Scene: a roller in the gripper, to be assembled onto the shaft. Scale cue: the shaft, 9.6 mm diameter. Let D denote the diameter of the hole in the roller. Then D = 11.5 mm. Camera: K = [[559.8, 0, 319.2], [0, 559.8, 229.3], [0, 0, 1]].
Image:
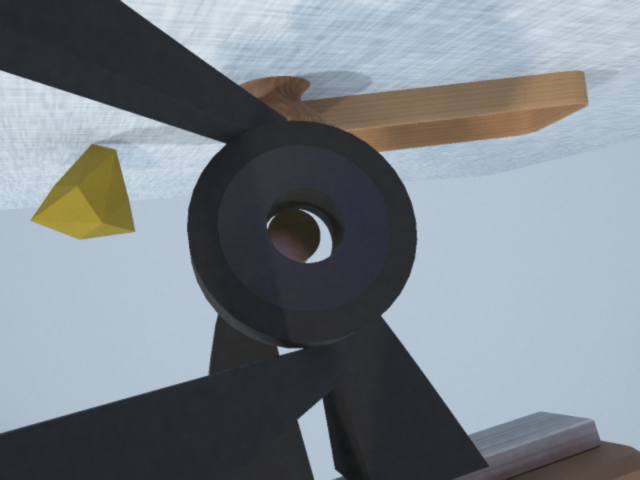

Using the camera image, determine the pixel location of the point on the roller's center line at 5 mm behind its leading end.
[301, 233]
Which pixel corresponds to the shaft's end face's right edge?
[320, 236]
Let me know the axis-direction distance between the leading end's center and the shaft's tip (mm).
7.7
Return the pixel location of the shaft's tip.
[294, 234]
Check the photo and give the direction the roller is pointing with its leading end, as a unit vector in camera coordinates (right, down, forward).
[-0.18, 0.30, 0.94]
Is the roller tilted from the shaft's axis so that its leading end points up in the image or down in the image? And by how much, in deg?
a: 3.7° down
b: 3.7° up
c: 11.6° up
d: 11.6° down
a
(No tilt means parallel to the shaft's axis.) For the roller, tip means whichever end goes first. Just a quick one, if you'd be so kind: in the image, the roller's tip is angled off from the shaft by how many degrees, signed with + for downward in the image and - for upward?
+3.7°
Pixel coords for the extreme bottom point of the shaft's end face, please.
[293, 261]
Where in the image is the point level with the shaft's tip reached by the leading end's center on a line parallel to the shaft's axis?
[289, 252]
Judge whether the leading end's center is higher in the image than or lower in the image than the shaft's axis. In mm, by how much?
3.1 mm lower
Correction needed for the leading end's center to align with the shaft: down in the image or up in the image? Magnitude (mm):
3.1 mm up
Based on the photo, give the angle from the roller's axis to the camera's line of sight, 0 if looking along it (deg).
18.3
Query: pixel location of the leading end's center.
[297, 242]
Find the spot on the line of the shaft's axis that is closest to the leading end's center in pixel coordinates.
[301, 224]
